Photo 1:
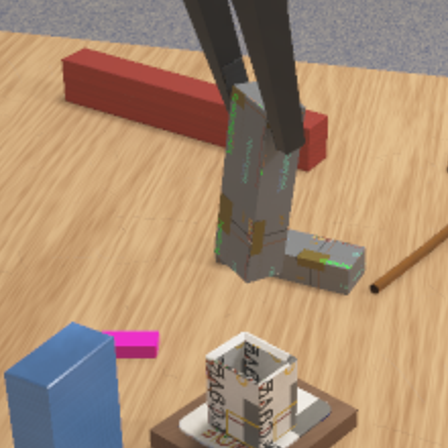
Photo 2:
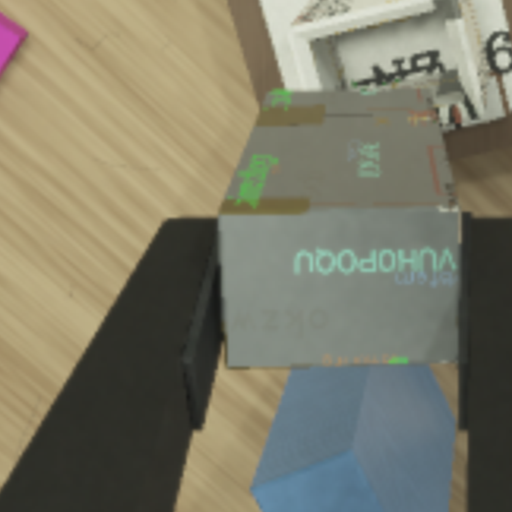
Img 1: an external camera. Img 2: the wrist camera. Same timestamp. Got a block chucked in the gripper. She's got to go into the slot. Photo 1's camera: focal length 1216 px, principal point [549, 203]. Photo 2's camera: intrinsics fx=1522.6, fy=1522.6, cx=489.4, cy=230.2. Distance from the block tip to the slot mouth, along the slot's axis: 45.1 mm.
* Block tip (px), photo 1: [247, 263]
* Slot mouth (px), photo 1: [251, 357]
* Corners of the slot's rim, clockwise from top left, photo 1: [215, 355], [244, 336], [287, 358], [259, 378]
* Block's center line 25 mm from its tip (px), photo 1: [254, 209]
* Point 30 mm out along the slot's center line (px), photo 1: [251, 296]
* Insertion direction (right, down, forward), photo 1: [-0.11, 0.86, 0.49]
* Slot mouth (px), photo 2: [386, 73]
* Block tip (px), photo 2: [351, 144]
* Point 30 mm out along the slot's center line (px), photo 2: [370, 115]
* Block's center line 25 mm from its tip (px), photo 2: [348, 181]
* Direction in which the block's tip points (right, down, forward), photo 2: [-0.08, -0.24, 0.97]
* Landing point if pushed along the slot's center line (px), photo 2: [377, 75]
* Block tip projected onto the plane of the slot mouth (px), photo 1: [248, 355]
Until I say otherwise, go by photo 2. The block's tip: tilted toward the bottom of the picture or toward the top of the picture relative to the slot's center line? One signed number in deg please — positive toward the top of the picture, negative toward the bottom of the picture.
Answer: -4
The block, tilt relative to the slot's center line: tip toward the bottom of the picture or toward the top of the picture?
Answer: Down
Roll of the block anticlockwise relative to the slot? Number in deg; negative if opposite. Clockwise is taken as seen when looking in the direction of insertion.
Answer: -14
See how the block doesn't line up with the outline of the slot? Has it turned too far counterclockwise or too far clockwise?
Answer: clockwise
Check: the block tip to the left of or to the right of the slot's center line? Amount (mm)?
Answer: 1.5 mm left
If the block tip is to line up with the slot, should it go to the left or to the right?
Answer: Right
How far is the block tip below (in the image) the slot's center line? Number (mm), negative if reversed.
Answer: 0.4
